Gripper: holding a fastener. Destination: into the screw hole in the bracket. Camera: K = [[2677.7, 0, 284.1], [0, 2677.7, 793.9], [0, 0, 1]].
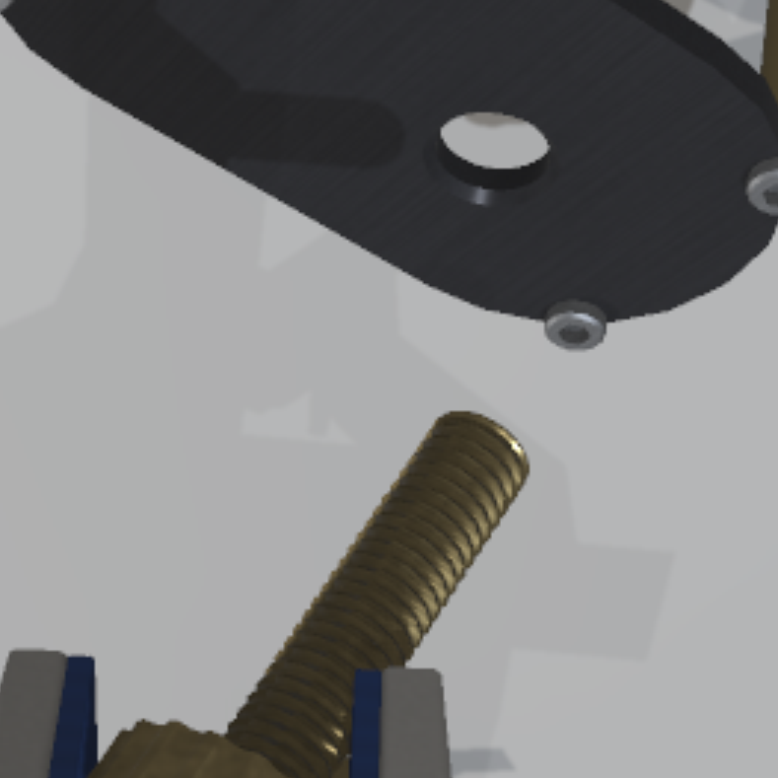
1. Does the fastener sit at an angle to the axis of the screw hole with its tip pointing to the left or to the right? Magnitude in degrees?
21° right
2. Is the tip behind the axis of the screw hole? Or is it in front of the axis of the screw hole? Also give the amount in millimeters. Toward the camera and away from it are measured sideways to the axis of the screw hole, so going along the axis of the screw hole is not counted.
4.5 mm in front
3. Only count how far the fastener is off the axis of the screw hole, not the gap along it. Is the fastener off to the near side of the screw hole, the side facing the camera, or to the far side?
near
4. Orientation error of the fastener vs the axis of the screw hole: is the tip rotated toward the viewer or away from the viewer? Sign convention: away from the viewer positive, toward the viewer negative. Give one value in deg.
2
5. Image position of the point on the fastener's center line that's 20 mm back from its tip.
(347, 651)
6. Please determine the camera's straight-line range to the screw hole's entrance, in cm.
21.7 cm
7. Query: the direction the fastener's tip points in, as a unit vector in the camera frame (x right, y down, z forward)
[0.50, -0.75, 0.43]
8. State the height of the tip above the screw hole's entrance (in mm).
30.0
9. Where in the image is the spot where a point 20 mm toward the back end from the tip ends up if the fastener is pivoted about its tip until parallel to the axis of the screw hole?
(446, 687)
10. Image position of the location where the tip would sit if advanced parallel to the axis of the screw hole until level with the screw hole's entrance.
(532, 126)
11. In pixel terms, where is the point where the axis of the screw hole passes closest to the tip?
(440, 477)
